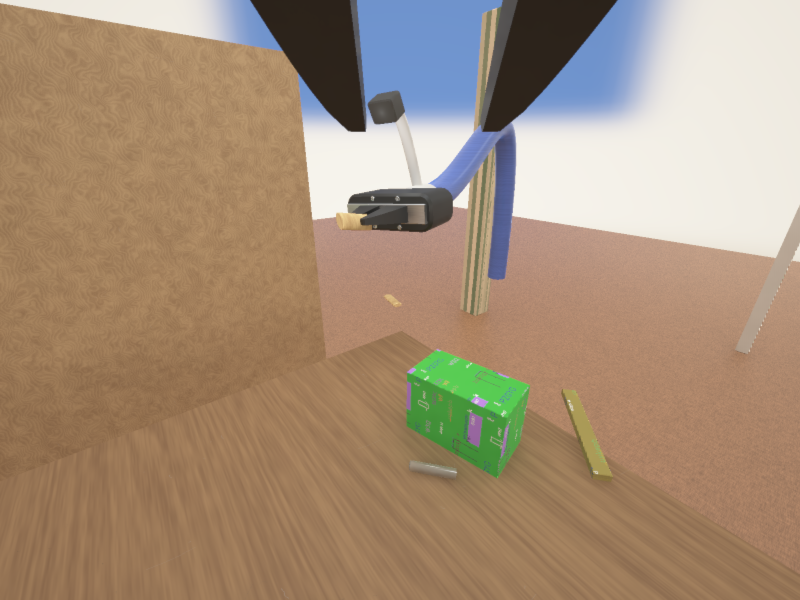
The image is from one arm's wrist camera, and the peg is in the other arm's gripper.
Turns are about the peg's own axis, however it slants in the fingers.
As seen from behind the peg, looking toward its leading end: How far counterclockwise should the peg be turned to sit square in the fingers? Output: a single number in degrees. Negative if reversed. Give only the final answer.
21
